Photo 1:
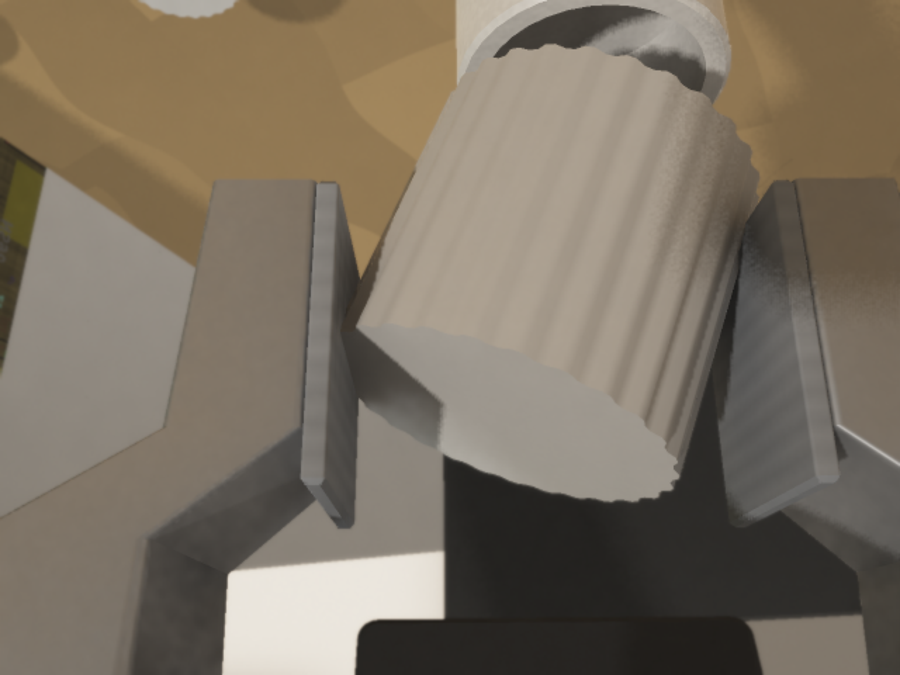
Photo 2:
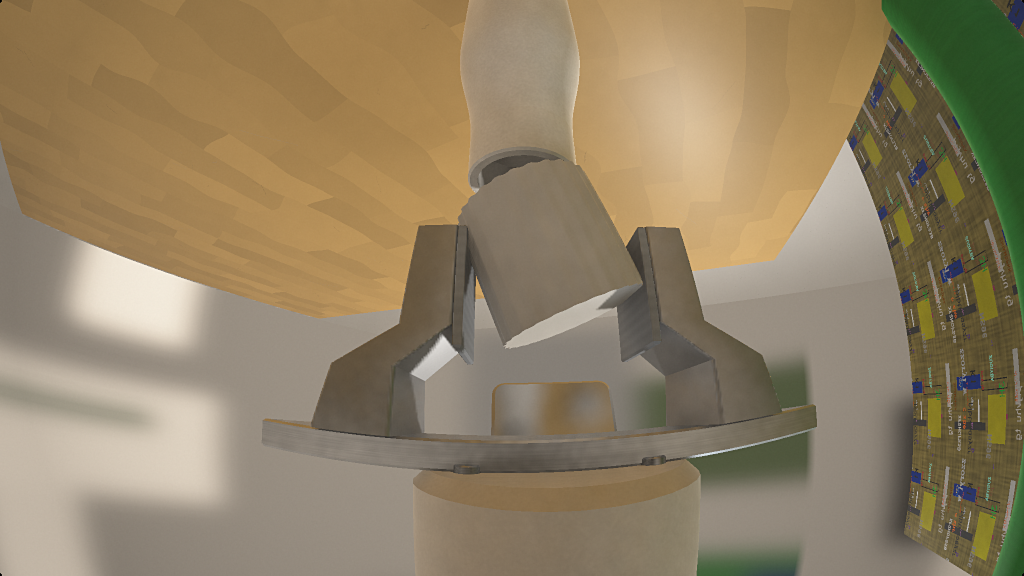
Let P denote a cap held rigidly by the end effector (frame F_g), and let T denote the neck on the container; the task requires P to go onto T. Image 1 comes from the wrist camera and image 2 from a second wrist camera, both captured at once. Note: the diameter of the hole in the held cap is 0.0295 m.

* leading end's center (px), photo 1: (594, 167)
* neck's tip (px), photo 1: (591, 88)
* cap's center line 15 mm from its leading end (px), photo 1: (548, 287)
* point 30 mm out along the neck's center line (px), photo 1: (615, 351)
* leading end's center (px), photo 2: (523, 204)
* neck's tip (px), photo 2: (522, 182)
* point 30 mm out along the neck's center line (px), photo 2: (524, 295)
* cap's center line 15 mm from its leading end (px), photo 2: (548, 258)
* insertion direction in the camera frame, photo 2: [0.00, -0.96, 0.29]
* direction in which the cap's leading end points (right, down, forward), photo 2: [-0.37, -0.89, 0.27]
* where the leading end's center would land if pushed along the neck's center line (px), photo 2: (522, 176)
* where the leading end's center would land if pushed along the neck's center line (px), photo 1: (588, 104)
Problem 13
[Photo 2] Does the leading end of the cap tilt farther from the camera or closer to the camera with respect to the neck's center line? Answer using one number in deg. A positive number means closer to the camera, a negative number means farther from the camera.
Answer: 1
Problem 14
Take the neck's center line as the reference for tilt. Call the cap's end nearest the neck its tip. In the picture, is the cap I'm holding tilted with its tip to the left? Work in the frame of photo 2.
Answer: Yes
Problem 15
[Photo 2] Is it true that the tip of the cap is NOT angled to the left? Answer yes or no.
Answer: no
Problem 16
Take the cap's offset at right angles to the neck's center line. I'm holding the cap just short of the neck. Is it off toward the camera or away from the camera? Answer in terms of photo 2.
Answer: It's off toward the camera.
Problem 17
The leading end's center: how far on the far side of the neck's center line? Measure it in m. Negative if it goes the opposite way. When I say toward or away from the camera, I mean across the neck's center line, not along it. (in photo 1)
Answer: 0.0025
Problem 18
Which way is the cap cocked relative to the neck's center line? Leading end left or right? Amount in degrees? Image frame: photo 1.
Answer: 21 deg right
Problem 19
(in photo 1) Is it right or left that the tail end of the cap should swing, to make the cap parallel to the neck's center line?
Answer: right
